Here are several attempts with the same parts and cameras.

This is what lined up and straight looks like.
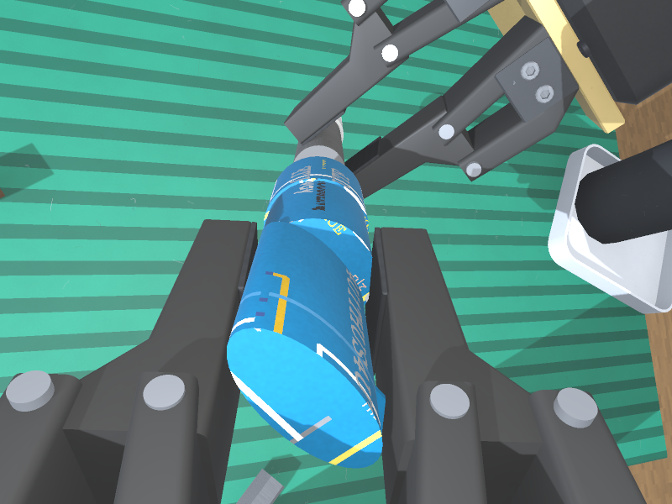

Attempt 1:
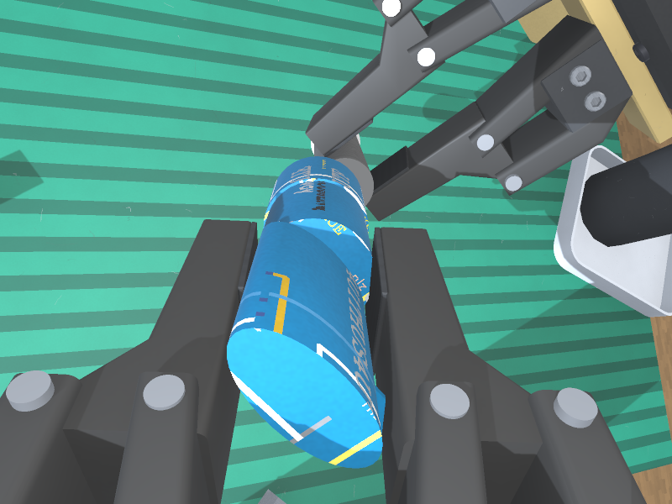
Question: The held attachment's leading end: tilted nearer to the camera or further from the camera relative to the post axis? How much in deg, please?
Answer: 0°

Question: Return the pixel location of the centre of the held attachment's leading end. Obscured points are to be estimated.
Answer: (317, 200)

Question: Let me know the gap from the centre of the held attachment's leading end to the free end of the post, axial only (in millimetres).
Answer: 12.7 mm

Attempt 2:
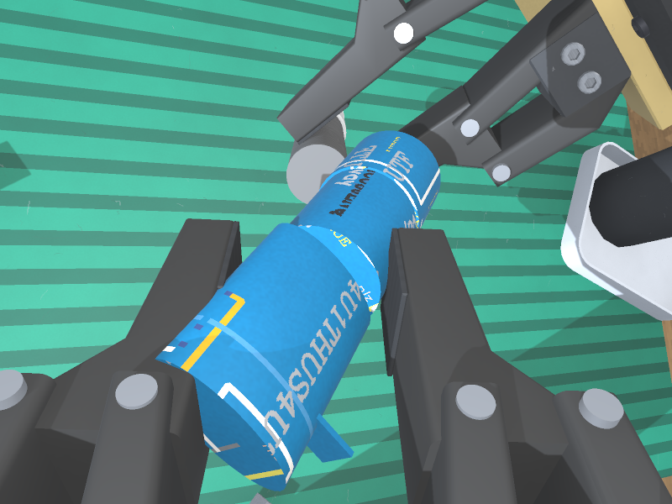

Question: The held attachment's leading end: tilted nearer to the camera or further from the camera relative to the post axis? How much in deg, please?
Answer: nearer, 7°

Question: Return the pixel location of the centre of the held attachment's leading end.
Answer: (393, 175)

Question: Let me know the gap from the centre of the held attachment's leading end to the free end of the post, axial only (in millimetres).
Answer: 8.0 mm

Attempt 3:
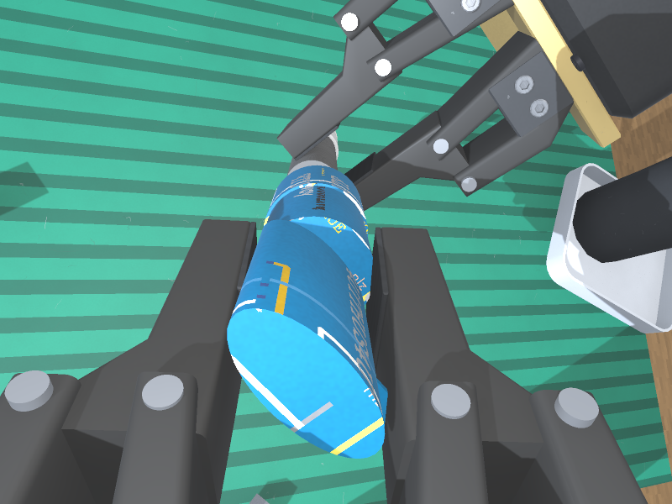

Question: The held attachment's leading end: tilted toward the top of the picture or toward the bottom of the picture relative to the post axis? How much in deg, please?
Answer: down, 1°

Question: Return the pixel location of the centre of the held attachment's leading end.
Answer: (316, 209)

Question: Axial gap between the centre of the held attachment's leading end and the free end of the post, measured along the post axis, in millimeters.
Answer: Unclear when looking along the axis: probably 19 to 36 mm. A look from the side would settle it.

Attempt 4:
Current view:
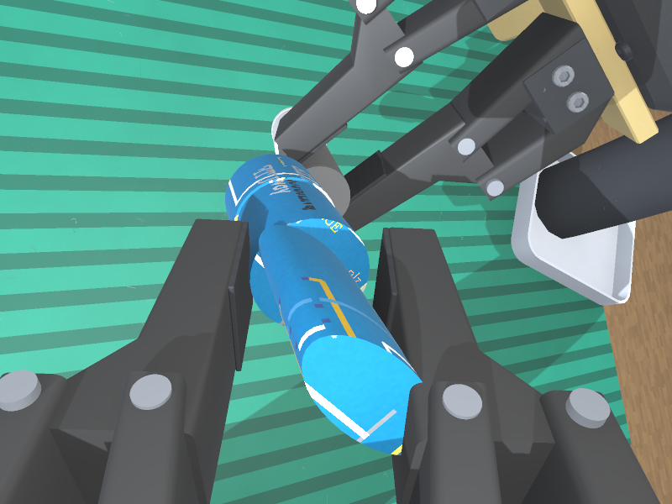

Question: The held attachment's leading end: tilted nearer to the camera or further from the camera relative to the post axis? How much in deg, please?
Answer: nearer, 2°

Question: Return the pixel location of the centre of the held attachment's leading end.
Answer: (271, 199)

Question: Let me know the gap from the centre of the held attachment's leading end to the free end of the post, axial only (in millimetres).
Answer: 1.7 mm

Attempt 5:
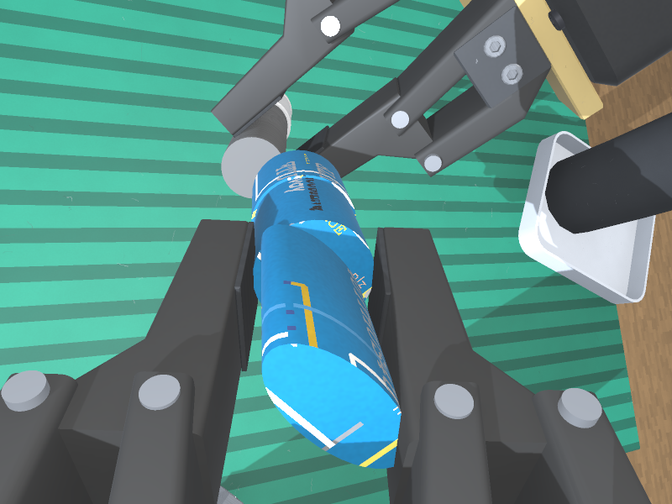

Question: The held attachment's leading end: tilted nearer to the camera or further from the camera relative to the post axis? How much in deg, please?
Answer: nearer, 1°

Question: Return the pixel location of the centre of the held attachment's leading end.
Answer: (298, 194)

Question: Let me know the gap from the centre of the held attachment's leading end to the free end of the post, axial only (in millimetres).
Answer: 6.8 mm

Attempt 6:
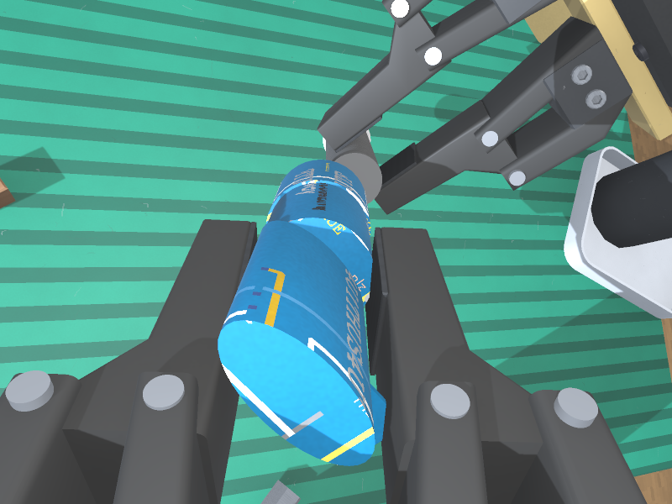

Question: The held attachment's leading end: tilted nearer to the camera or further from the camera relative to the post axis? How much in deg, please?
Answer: further, 1°

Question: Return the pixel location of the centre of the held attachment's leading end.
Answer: (321, 204)

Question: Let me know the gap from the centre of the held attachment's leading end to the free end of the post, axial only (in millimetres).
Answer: 20.0 mm

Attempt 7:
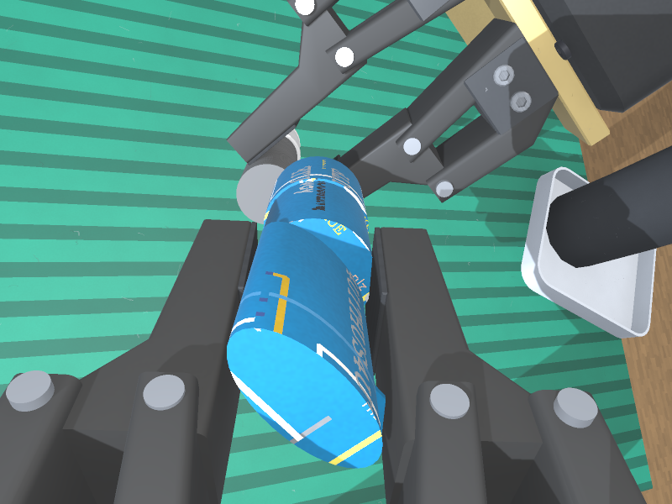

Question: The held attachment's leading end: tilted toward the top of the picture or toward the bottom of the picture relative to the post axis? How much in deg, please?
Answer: up, 3°

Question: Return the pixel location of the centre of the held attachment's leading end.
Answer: (317, 200)

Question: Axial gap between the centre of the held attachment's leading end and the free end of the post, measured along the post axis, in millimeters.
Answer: Unclear when looking along the axis: probably 1 to 16 mm. A look from the side would settle it.
